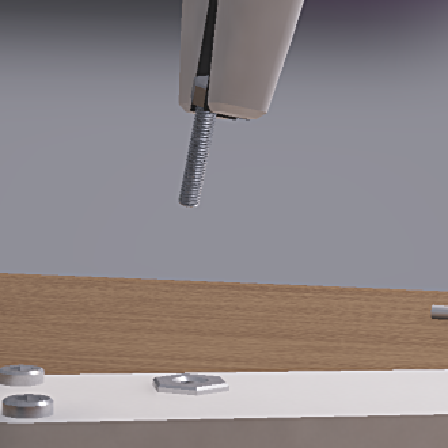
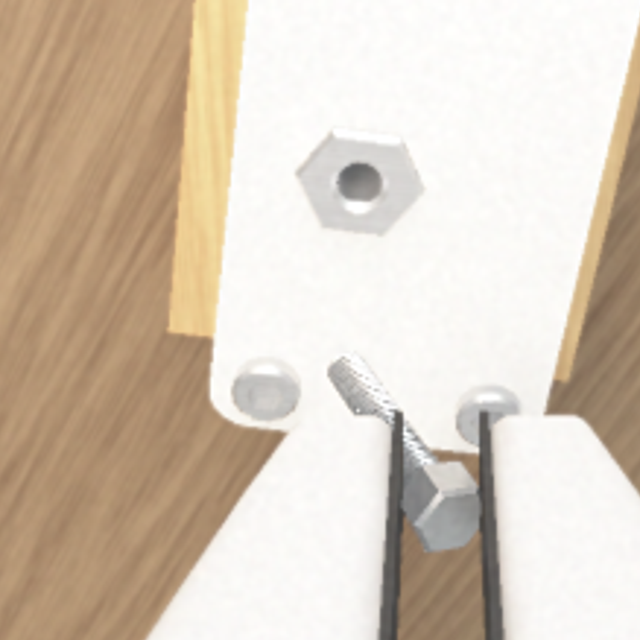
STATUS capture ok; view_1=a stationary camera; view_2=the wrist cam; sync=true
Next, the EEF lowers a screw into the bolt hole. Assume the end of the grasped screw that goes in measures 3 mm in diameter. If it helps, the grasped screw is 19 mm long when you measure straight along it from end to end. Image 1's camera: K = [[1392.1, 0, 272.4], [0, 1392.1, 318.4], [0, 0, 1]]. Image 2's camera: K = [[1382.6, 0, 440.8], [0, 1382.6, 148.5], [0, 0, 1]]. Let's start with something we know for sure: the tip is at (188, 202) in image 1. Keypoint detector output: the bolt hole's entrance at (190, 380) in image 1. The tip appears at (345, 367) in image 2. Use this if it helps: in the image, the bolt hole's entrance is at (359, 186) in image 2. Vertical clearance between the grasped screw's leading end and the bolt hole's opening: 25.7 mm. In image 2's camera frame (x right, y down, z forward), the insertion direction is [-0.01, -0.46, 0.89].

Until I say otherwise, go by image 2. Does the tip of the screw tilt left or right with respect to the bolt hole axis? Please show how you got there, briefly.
Tip at (345, 367)
10 mm back along its center line: (399, 444)
If it were straight, that would be at (337, 457)
The difference has a component of 61.2 px right
At about 14.84 px/mm, that's 61.2 / 14.84 = 4.1 mm
Its tail end leans asin(4.1 / 10) = 24° that way, so its tip points left
=> Left
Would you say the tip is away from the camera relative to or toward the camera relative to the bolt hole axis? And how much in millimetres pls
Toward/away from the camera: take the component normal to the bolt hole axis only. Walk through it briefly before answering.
Image 2: tip at (345, 367), bolt hole at (359, 186)
Image 1: tip at (188, 202), bolt hole at (190, 380)
Let g be the gap along the axis, d the offset away from image 2's camera, and s the offset to the right in image 2
s ≈ 0.2 mm
In image 2 it looks 13.3 mm out along the axis: 0.49 g + 0.87 d = 13.3
In image 1 it looks 25.2 mm out along the axis: 0.98 g - 0.04 d - 0.18 s = 25.2
Solving: g = 25.8 mm, d = 0.8 mm
=> Away, 0.8 mm
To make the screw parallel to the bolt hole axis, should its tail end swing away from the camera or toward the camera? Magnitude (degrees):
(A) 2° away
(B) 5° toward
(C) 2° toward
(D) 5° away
D
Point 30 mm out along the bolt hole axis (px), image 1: (194, 172)
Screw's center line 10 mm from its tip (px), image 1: (200, 139)
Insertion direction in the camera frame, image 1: [-0.03, 0.99, 0.14]
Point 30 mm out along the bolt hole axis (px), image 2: (340, 394)
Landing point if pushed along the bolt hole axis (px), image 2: (360, 194)
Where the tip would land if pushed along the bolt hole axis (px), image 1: (185, 380)
